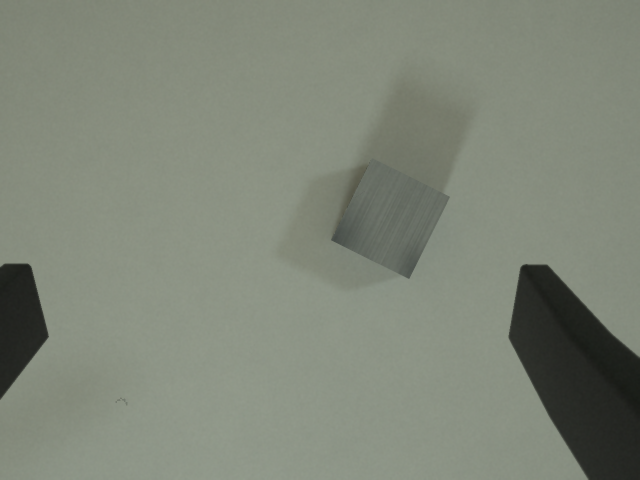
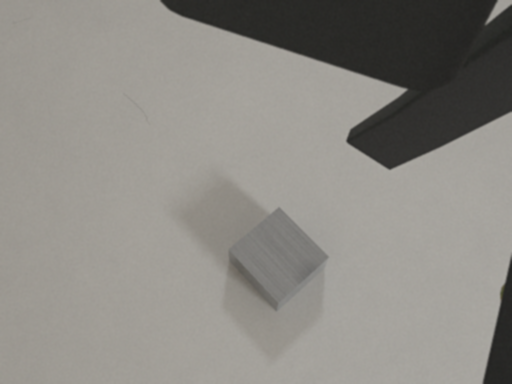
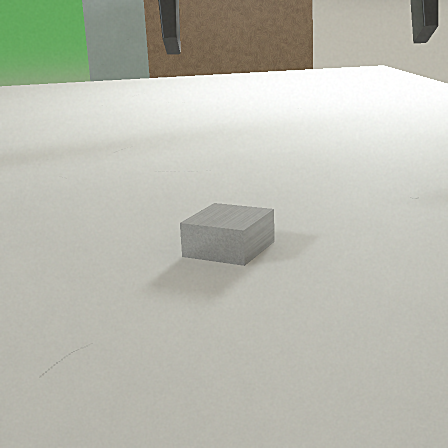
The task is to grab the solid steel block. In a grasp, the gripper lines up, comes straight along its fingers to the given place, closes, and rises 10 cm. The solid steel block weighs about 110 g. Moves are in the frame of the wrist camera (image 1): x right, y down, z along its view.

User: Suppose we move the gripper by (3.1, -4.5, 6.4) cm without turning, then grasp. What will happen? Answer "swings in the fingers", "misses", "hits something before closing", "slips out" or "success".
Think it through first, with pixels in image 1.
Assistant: Open fingertips: (233, 145) and (541, 145)
Their height above the table: 2.0 cm
Way in: clear.
Between the pads: nothing. They close 0.1 cm short of it.
Answer: misses

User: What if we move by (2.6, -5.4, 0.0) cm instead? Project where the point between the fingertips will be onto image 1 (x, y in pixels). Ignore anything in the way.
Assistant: (398, 49)

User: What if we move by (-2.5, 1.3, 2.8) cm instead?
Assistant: (190, 341)

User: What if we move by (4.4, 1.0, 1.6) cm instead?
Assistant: (462, 337)

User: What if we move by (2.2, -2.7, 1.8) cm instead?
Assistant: (371, 186)
